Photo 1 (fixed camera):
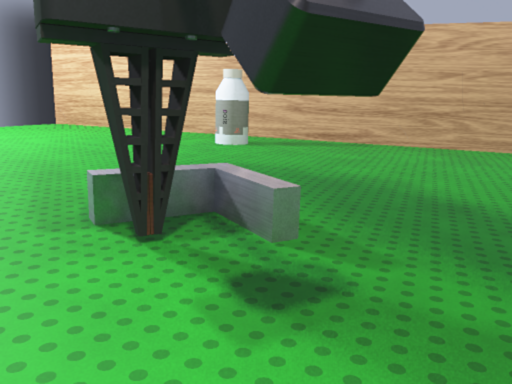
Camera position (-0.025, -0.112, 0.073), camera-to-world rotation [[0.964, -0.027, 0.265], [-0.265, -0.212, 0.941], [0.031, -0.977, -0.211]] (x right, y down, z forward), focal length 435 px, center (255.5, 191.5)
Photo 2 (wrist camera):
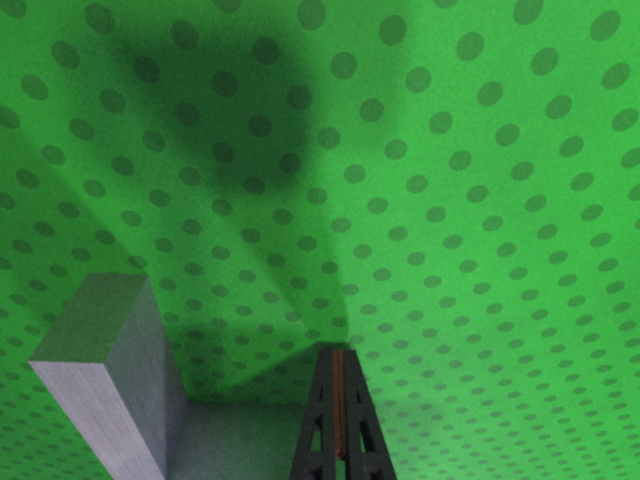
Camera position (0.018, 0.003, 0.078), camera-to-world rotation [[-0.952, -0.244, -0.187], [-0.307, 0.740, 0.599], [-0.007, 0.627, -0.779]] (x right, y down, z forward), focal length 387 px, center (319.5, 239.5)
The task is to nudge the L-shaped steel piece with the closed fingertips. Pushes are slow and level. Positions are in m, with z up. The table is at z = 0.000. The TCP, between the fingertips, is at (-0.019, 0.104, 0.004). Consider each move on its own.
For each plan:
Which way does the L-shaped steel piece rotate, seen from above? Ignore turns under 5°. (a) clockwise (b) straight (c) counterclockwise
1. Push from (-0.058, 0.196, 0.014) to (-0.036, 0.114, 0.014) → c
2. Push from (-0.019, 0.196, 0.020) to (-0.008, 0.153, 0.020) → c
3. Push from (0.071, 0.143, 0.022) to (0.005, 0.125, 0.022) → a
